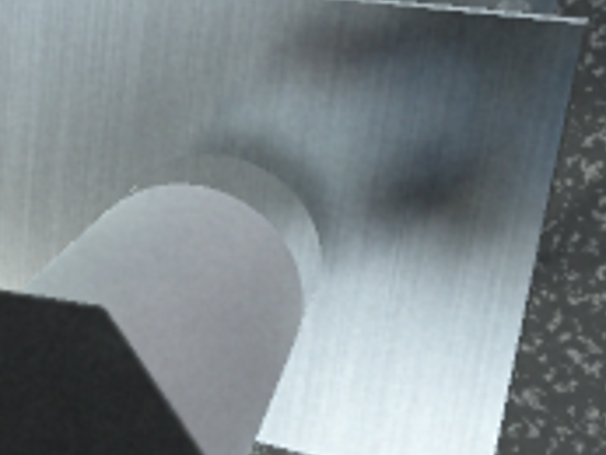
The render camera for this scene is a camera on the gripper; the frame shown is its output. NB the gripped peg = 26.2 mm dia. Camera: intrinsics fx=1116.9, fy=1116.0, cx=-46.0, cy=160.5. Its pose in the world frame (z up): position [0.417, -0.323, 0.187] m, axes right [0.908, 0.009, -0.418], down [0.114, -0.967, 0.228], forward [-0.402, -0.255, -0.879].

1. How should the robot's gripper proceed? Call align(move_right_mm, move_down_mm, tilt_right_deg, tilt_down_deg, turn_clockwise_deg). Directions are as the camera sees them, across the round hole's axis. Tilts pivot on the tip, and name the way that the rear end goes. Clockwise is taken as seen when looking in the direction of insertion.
align(0.0, 0.0, 0, 0, 0)
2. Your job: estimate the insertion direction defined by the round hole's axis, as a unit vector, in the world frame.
[0.00, 0.00, -1.00]
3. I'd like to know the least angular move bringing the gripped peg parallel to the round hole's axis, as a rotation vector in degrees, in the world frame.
[0, 0, 0]
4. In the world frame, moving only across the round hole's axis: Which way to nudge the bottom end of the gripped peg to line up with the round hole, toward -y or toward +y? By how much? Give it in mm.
0.0 mm
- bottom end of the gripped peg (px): (186, 293)
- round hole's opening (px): (213, 255)
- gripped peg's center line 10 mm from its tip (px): (164, 323)
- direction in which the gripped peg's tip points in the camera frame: [0.42, -0.23, 0.88]
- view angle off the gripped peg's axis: 24°
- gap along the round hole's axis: 14.5 mm
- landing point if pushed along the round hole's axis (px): (213, 255)
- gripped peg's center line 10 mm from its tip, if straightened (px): (164, 323)
